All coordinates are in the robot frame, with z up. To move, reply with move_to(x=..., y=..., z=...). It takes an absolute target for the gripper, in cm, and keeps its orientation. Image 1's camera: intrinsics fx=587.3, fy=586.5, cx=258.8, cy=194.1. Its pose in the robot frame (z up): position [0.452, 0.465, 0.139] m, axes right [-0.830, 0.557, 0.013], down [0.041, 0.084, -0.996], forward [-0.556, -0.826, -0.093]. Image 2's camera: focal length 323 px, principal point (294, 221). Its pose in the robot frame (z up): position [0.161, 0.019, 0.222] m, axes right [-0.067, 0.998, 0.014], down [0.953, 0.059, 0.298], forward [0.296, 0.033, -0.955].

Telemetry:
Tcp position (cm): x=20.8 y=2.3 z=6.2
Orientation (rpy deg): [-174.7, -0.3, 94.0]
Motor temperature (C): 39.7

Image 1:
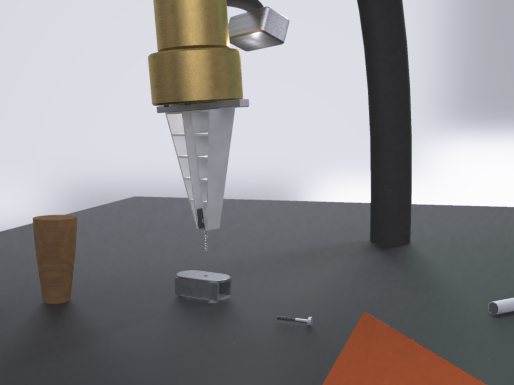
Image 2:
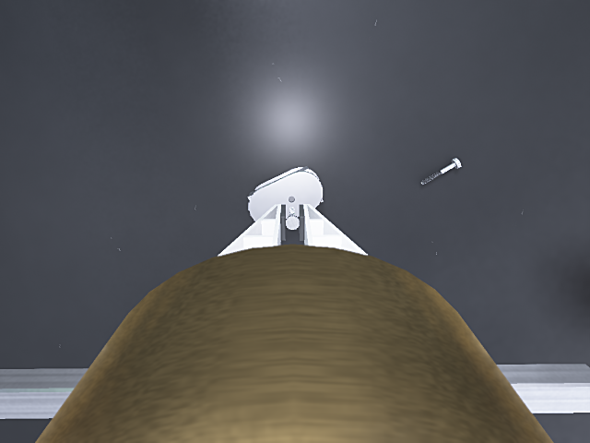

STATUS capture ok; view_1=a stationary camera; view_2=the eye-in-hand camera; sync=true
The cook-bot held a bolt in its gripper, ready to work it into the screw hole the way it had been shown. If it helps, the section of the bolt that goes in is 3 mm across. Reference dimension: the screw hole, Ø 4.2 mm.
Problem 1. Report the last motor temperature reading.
39.7 C
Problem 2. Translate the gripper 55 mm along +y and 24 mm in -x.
move_to(x=18.4, y=7.8, z=6.2)
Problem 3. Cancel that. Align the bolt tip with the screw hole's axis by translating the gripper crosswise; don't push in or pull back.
move_to(x=20.8, y=2.3, z=6.2)
